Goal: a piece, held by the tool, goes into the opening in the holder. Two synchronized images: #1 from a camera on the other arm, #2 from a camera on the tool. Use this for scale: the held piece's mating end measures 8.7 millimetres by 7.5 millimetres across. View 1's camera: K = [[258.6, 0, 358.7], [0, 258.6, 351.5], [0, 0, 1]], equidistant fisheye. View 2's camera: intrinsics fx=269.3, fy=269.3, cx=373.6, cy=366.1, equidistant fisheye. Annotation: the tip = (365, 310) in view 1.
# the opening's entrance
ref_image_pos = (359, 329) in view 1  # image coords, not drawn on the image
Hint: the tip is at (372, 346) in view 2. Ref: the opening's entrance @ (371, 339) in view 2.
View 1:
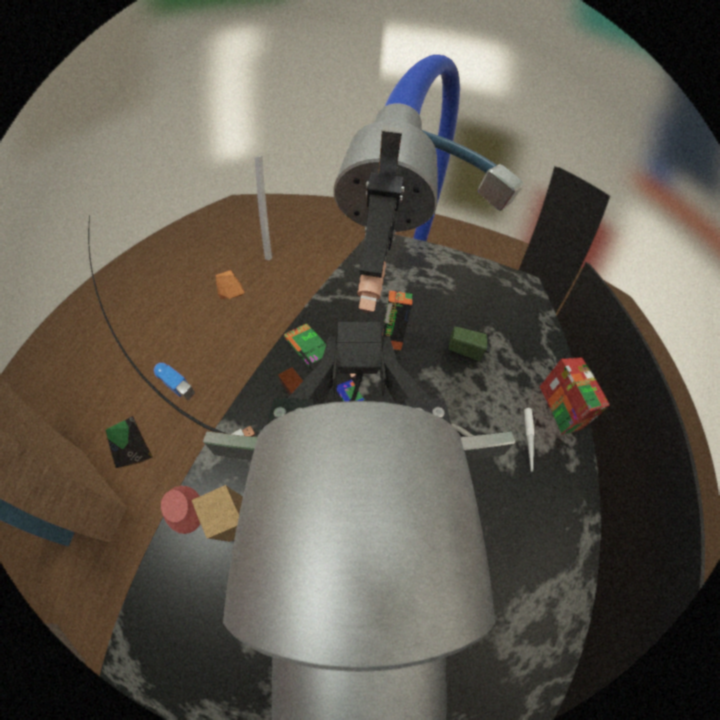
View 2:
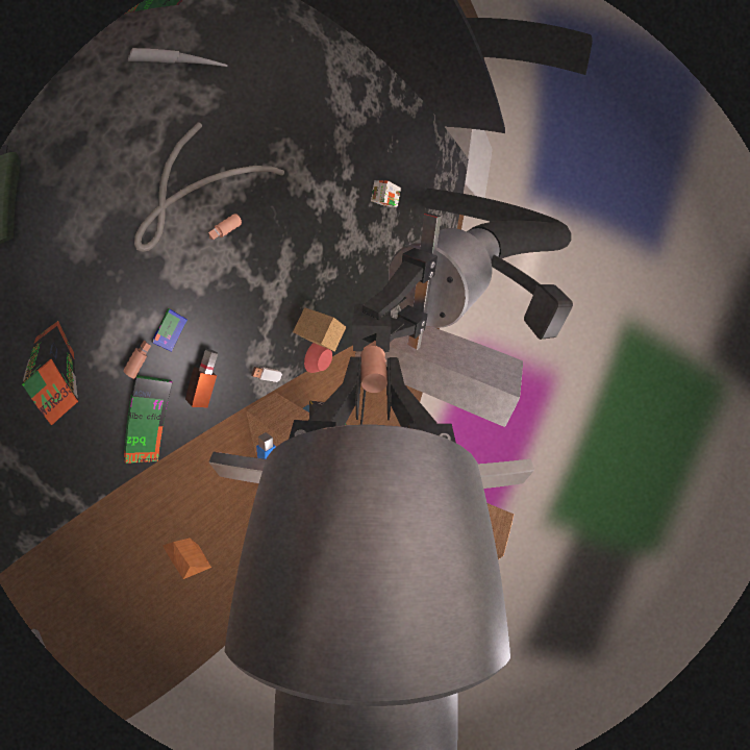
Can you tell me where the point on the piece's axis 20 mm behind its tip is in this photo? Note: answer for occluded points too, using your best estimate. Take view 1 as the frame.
(371, 280)

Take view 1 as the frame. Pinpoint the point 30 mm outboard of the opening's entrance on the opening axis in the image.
(359, 282)

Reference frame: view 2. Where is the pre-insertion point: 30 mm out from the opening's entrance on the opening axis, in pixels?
(369, 375)

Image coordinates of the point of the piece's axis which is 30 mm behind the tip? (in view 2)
(374, 379)

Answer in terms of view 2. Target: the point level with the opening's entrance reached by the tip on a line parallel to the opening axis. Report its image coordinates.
(372, 334)

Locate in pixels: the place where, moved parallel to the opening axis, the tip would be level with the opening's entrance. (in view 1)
(366, 328)

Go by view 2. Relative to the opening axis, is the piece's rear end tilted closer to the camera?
yes

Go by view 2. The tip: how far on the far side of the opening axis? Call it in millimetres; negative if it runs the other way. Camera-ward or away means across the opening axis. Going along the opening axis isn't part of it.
-3.9

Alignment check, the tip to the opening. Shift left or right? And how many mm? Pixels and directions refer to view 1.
left, 3.9 mm

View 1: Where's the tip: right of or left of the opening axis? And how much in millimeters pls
right, 3.9 mm

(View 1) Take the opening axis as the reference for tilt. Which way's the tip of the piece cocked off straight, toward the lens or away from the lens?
Away

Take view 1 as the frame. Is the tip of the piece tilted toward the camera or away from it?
away
